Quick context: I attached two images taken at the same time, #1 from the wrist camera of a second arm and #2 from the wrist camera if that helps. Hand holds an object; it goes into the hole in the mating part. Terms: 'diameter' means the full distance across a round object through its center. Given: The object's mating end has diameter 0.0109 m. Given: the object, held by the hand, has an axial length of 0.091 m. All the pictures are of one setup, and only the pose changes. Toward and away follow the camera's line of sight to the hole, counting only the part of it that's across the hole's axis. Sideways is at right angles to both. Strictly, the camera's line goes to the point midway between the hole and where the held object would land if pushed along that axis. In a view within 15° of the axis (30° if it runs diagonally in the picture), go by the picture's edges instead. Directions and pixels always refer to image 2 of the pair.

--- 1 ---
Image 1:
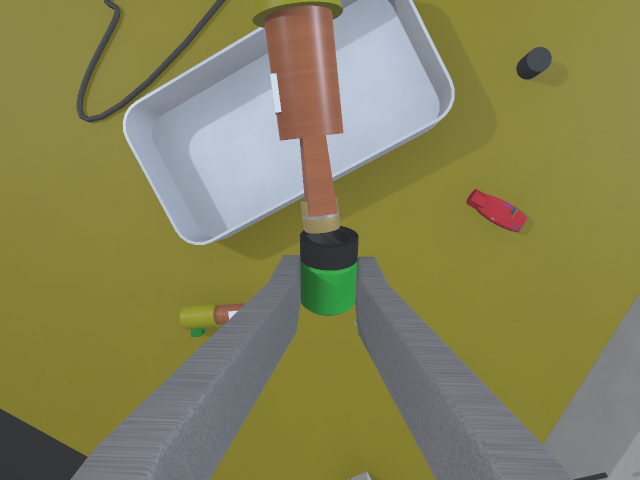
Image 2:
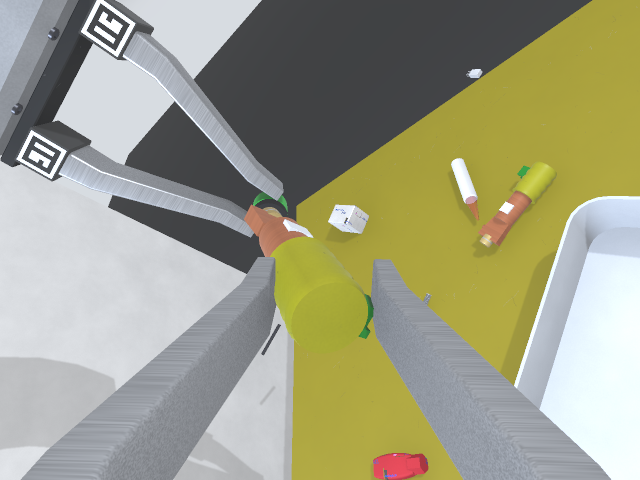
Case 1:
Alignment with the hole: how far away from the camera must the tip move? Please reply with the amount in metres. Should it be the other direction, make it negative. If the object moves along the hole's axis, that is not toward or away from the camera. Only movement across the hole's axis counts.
0.0026
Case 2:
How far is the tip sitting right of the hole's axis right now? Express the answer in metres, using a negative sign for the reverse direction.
-0.0003
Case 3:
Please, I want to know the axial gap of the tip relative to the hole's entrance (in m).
0.0027 m

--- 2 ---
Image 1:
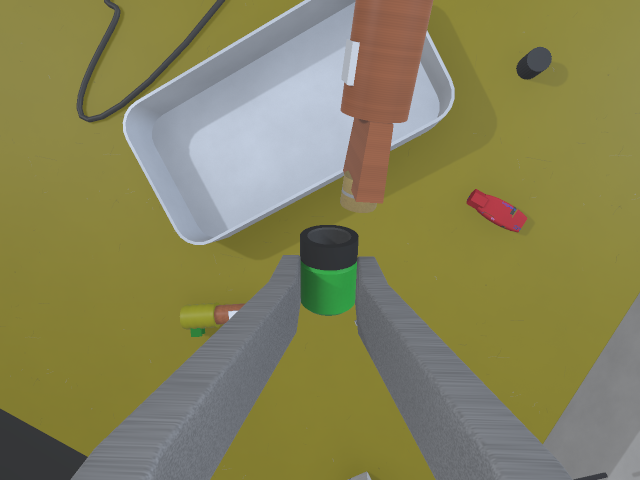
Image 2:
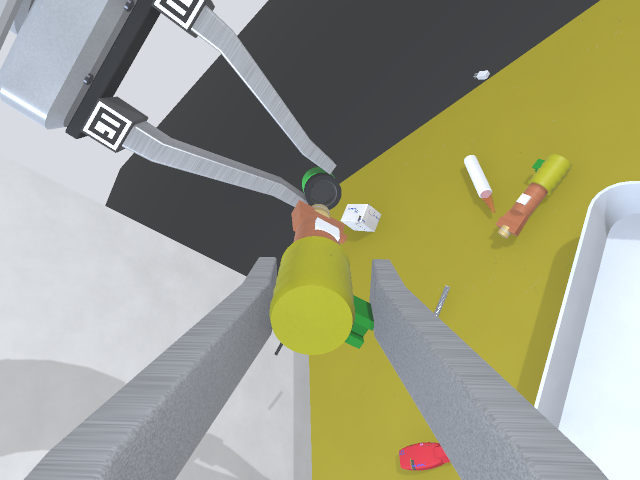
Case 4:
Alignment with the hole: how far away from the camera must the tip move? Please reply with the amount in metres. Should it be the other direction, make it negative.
-0.0059
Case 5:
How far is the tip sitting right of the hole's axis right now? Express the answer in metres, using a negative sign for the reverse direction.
-0.0063
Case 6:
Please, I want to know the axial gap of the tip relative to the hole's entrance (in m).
0.0092 m
